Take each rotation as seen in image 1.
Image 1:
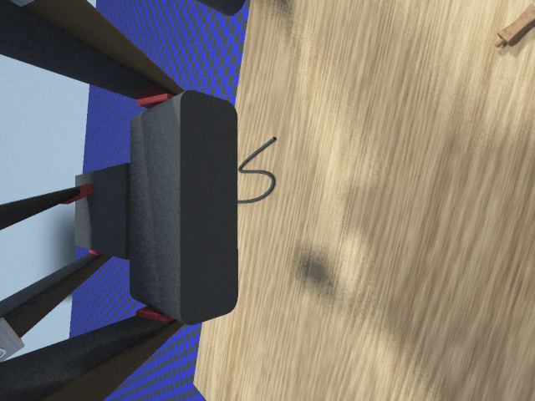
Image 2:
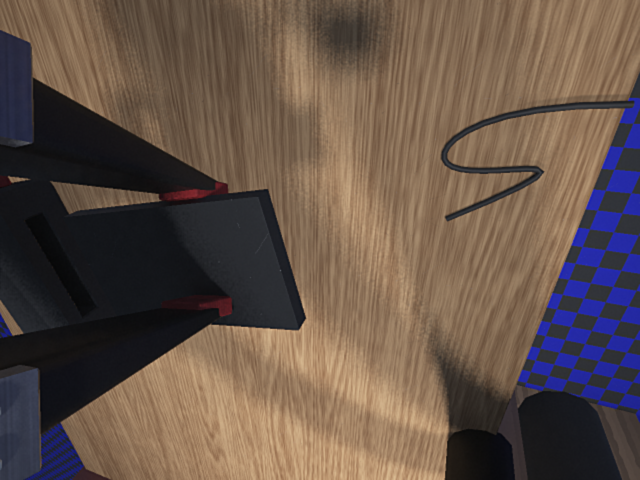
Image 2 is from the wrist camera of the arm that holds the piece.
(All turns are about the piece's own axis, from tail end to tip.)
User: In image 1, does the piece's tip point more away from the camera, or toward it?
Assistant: Toward

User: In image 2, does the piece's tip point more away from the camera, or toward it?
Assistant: Away

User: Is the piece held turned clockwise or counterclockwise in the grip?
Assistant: Clockwise
